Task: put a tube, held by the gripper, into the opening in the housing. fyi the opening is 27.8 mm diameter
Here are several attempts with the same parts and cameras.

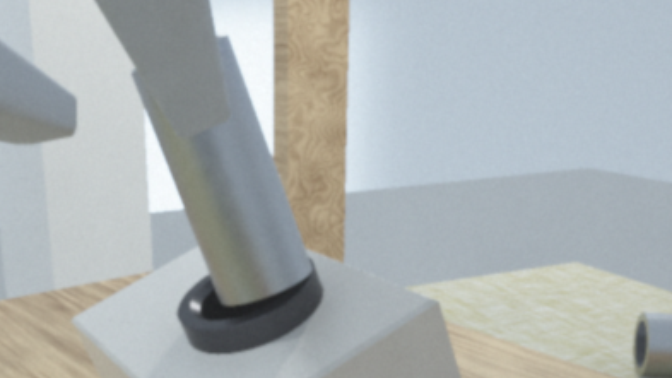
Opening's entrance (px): [244, 287]
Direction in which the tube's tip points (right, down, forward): [0.36, 0.90, 0.26]

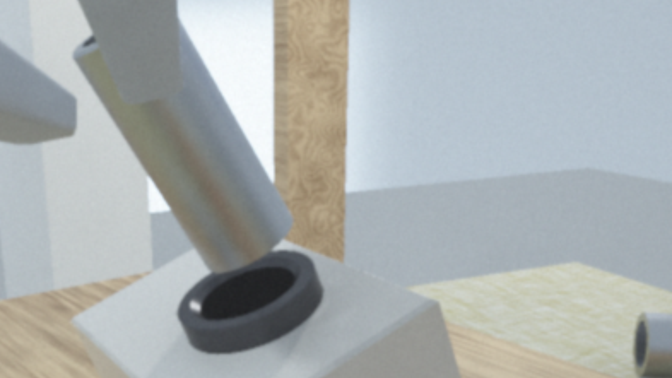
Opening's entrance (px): [244, 287]
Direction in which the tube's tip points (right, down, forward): [0.49, 0.75, 0.44]

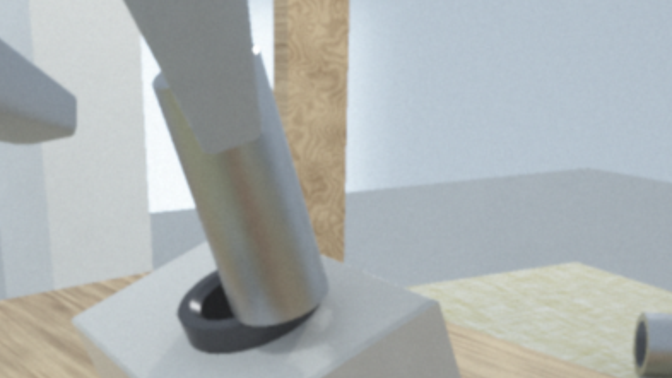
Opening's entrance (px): [244, 287]
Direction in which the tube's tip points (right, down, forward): [0.31, 0.83, 0.47]

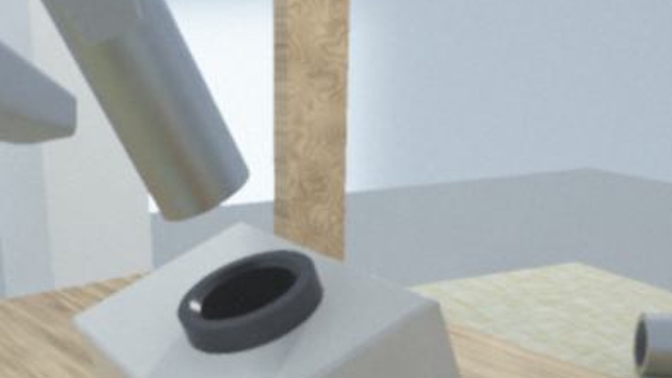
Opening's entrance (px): [244, 287]
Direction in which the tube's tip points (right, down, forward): [0.44, 0.78, 0.44]

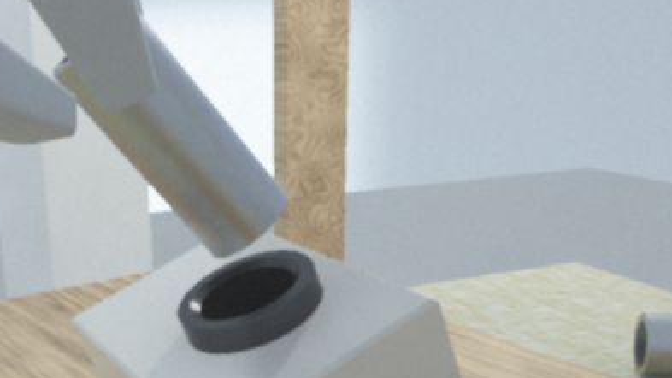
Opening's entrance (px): [244, 287]
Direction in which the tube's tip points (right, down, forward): [0.63, 0.67, 0.40]

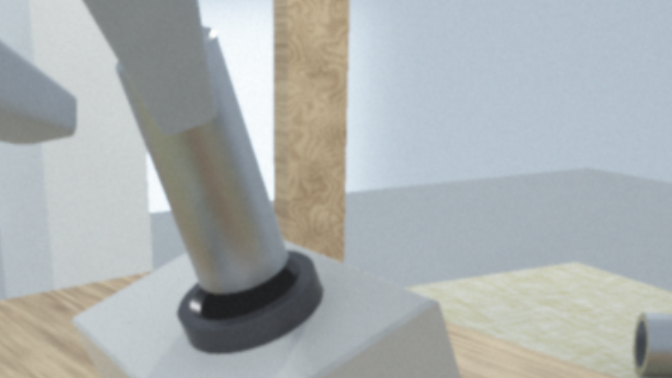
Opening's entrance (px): [244, 287]
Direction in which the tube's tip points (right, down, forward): [0.31, 0.80, 0.51]

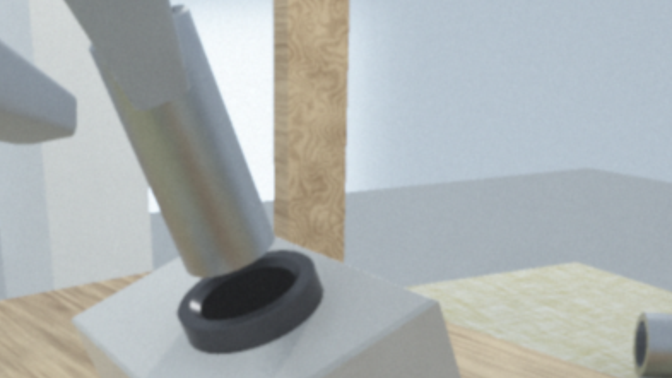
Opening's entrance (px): [244, 287]
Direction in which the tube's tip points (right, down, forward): [0.36, 0.82, 0.45]
